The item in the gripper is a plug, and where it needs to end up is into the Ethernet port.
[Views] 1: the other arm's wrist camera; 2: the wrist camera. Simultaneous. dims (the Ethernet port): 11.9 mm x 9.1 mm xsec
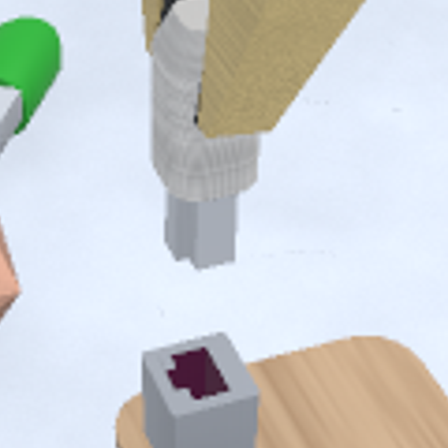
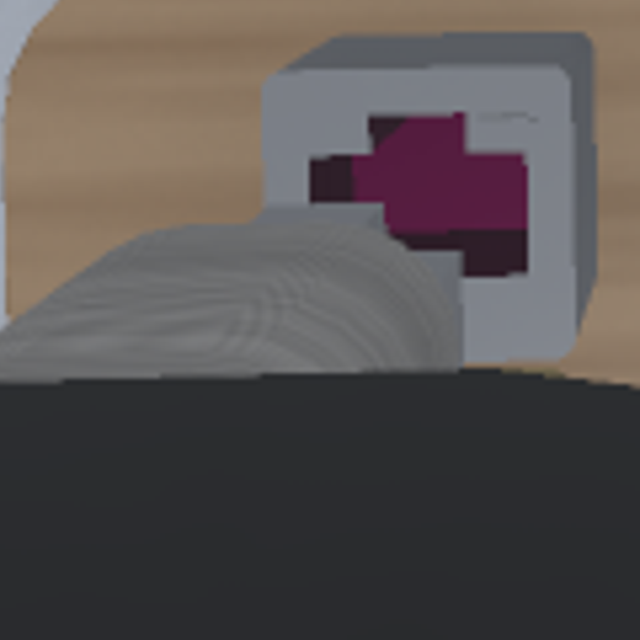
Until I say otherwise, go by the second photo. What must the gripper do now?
It's lined up and straight, so guide it straight in.
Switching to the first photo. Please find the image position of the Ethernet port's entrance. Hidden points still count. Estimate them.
(199, 372)
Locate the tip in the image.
(202, 245)
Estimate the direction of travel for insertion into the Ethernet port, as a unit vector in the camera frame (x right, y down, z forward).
[0.04, 0.74, 0.67]
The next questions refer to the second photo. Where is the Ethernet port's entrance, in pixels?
(419, 216)
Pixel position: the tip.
(331, 327)
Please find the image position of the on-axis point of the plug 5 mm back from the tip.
(310, 352)
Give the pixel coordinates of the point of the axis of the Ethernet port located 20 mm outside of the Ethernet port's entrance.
(363, 287)
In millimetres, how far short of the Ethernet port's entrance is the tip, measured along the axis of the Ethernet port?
29.3 mm
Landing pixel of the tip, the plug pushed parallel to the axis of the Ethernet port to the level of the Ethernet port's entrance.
(419, 214)
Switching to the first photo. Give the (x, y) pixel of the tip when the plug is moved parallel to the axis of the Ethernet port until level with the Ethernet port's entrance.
(199, 373)
